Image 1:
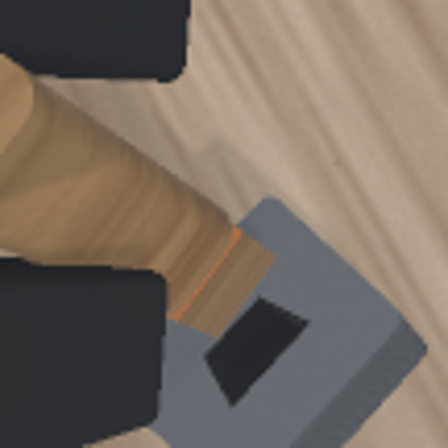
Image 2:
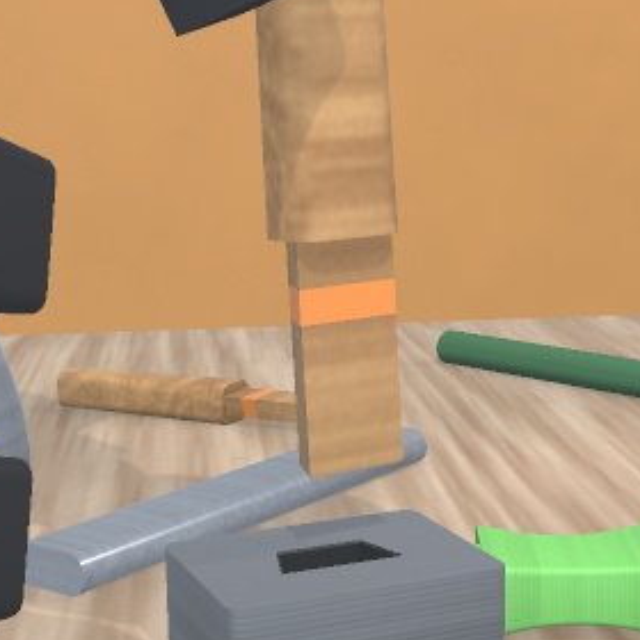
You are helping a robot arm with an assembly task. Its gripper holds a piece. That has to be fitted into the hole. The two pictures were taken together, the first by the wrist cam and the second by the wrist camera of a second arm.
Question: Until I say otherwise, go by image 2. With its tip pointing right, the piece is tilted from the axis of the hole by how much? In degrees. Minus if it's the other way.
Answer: 2

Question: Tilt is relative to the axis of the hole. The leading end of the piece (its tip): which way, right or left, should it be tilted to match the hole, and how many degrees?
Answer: Left, 2°

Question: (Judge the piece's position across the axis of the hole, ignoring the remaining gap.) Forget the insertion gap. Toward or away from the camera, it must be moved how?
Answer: Toward the camera

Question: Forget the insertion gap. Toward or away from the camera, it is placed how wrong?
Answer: Too far away from the camera
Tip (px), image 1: (231, 285)
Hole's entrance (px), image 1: (251, 345)
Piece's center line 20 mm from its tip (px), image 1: (157, 243)
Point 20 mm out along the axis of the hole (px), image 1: (196, 317)
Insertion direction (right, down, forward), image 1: [0.05, 0.24, 0.97]
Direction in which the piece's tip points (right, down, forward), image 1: [0.10, 0.25, 0.96]
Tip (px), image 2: (345, 466)
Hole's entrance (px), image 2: (330, 555)
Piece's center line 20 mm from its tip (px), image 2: (330, 205)
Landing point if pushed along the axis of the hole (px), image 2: (346, 537)
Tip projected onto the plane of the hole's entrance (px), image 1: (245, 295)

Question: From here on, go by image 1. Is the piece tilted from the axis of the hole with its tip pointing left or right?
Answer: Right

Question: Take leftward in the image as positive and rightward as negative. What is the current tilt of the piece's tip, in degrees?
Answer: -3°
